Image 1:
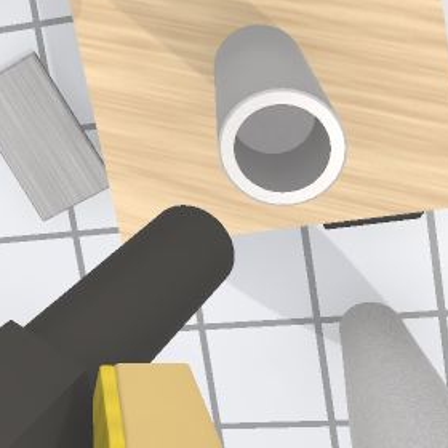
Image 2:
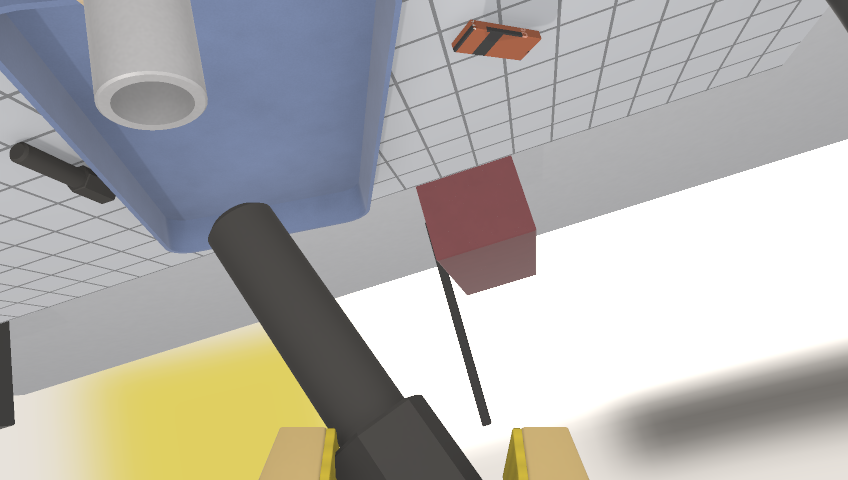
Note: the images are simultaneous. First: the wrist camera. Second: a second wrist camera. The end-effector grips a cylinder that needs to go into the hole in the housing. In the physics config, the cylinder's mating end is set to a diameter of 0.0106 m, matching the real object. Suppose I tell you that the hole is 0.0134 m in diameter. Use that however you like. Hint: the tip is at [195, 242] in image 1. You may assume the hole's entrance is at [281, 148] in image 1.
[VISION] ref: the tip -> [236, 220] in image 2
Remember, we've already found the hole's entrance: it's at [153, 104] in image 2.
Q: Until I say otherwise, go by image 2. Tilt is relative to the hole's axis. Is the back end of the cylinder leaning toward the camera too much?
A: Yes
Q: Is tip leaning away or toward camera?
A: away
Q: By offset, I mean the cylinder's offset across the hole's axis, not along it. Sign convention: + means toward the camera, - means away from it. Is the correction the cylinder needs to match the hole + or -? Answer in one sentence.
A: The correction is -.
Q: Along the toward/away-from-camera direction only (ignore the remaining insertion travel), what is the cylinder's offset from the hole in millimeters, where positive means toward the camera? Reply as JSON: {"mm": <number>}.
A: {"mm": 8.2}
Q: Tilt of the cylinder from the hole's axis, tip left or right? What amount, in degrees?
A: left, 19 degrees
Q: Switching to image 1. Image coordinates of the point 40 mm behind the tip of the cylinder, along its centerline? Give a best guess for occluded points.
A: [16, 414]
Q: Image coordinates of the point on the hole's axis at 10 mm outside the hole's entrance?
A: [287, 169]
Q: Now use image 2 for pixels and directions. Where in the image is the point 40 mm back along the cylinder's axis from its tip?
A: [386, 442]
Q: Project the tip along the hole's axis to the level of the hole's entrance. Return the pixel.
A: [210, 73]
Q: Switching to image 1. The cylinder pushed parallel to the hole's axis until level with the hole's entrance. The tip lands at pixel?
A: [197, 174]
